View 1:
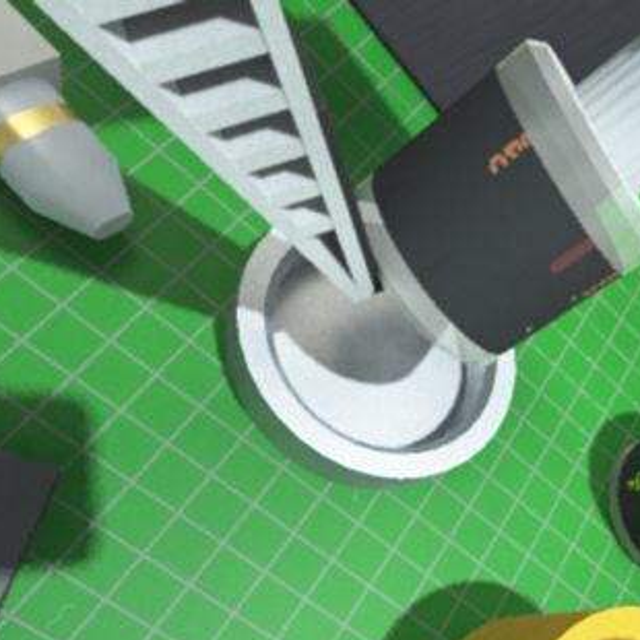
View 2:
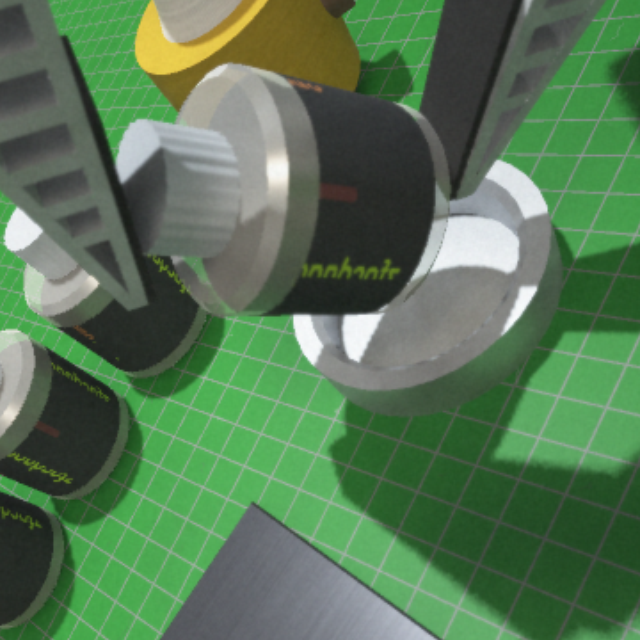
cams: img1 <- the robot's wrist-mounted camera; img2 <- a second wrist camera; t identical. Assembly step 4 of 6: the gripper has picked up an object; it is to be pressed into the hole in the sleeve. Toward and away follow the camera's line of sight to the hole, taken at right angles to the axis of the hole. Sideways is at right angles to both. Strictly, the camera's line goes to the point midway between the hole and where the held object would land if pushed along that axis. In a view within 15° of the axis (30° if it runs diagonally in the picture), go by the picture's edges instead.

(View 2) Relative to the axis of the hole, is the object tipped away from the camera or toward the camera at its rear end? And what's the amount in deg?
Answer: toward, 13°
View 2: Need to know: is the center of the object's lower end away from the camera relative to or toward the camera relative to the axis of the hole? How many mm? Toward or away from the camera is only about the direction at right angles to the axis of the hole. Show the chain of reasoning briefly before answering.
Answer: View 2: leading end at [381, 215], hole at [408, 268]
View 1: leading end at [422, 282], hole at [391, 336]
Let g be the gap along the axis, d the offset away from view 2's camera, and s the offset to the right in view 2
s ≈ 0.8 mm
In view 2 it looks 11.3 mm out along the axis: 0.68 g + 0.73 d = 11.3
In view 1 it looks 10.8 mm out along the axis: 0.53 g - 0.49 d - 0.7 s = 10.8
Solving: g = 19.2 mm, d = -2.4 mm
Final answer: toward, 2.4 mm
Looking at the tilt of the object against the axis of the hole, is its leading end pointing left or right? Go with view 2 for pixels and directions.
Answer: right
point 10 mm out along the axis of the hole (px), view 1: [410, 316]
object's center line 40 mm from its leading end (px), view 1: [615, 136]
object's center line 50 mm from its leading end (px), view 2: [139, 188]
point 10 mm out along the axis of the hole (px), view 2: [391, 239]
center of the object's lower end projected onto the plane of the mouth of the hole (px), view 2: [416, 274]
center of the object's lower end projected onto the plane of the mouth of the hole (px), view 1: [384, 324]
